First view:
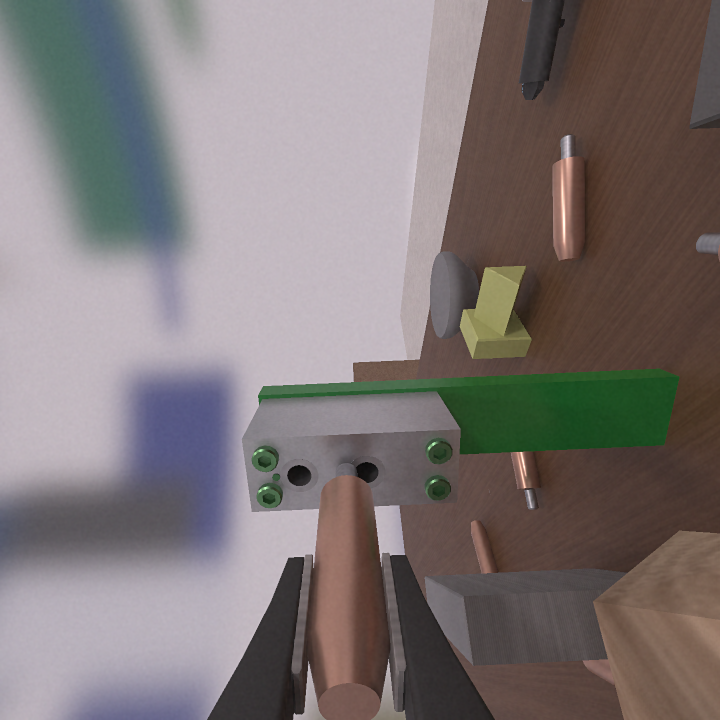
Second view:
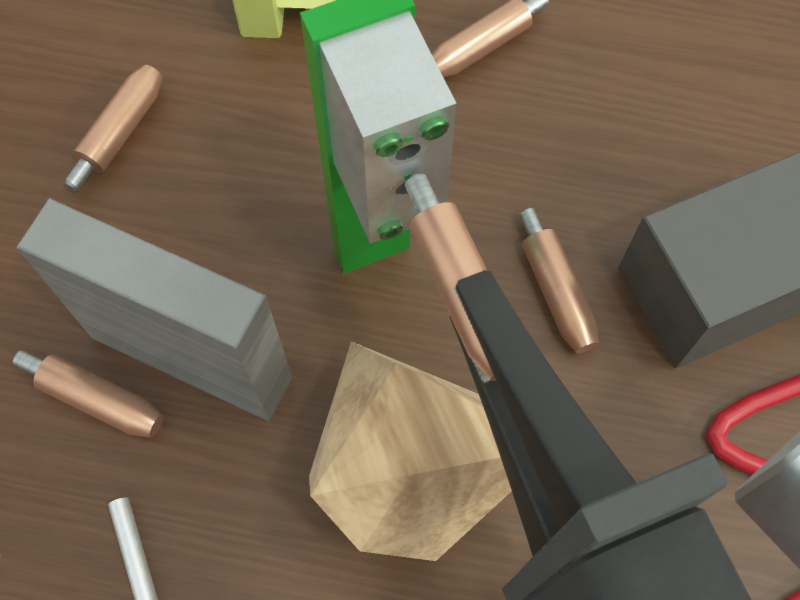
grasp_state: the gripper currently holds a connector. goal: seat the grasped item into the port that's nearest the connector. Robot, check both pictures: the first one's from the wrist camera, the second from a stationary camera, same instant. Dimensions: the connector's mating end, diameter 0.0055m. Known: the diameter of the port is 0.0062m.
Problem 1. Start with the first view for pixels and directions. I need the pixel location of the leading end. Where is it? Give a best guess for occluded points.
(346, 470)
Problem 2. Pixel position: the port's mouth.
(366, 472)
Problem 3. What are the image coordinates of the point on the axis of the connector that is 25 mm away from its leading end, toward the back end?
(347, 544)
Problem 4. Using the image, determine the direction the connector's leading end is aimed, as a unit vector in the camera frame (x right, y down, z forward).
[-0.02, -0.29, 0.96]
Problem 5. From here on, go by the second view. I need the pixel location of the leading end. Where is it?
(414, 178)
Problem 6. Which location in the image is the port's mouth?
(407, 187)
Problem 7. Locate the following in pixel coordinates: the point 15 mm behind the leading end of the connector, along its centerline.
(439, 231)
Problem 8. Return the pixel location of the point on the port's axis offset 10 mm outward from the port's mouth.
(423, 222)
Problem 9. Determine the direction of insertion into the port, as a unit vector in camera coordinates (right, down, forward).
[-0.39, -0.86, 0.33]
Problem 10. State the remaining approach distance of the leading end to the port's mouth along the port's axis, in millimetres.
0.8 mm
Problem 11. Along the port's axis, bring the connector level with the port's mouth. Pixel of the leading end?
(412, 175)
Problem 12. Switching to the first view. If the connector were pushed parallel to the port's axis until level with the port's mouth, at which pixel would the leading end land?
(346, 469)
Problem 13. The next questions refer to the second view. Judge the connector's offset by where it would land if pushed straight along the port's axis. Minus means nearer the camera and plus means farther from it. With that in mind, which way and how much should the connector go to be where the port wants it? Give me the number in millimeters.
+4.8 mm
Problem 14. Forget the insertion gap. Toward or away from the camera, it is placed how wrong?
Too much toward the camera
